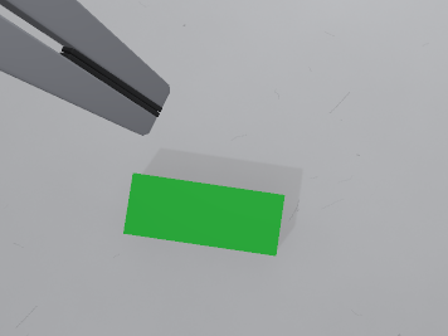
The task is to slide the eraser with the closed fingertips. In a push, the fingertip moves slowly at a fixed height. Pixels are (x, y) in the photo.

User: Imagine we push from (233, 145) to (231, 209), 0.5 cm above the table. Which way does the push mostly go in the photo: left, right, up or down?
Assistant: down

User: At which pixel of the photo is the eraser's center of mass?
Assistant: (205, 214)

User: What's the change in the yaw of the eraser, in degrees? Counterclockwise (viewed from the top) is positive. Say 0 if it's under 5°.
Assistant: -17
